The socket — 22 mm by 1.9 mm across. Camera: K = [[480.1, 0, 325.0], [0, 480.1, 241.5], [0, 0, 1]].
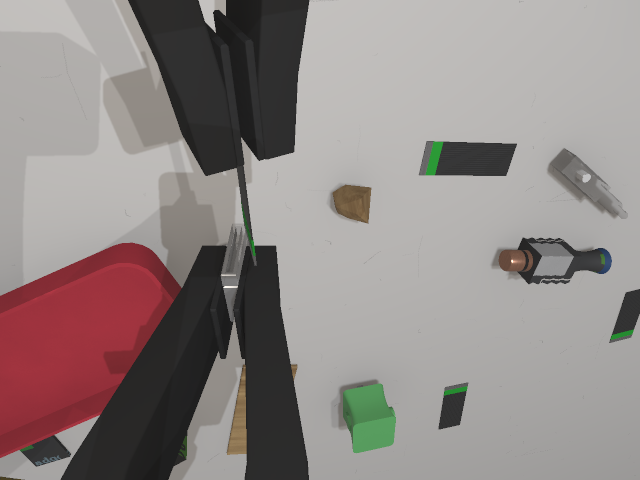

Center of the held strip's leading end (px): x=250, y=244
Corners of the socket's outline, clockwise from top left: x=235, y=225, x=241, y=225, x=232, y=271, x=226, y=271
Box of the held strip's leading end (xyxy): [244, 225, 256, 265]
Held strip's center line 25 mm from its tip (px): x=241, y=178
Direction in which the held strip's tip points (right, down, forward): [0.00, 0.77, 0.64]
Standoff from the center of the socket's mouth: 3 mm
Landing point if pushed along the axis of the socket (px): x=251, y=251

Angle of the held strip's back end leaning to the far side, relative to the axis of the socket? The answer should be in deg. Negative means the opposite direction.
+3

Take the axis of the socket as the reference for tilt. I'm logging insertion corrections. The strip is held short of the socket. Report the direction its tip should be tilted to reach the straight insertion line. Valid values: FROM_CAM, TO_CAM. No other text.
FROM_CAM

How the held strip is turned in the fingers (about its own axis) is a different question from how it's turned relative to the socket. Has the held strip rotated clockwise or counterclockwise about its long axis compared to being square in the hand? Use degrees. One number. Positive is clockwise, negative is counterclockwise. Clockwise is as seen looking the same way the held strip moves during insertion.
+11

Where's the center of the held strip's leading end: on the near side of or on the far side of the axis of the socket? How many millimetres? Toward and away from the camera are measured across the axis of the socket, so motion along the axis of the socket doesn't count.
Near side, 3 mm

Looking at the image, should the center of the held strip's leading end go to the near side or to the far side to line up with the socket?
Far side

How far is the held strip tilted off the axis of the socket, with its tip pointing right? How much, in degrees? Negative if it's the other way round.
-1

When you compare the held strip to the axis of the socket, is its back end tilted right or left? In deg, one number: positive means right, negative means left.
+1

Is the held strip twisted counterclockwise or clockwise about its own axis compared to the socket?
Counterclockwise
